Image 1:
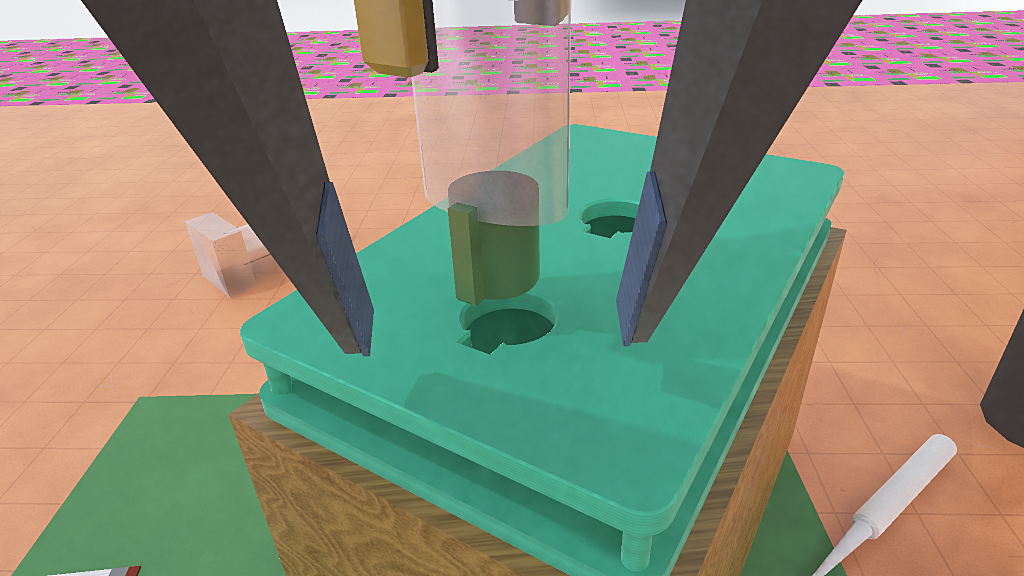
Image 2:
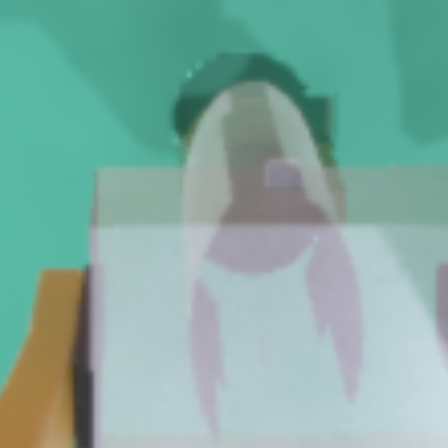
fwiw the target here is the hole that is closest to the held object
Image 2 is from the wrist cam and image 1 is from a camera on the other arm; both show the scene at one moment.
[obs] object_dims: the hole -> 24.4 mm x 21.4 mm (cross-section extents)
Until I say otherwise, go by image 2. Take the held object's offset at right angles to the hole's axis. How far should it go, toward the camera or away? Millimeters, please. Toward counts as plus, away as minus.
+2.7 mm

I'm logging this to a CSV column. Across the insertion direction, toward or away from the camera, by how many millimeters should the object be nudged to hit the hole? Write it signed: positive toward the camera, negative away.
2.7

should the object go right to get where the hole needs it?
yes

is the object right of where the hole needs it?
no
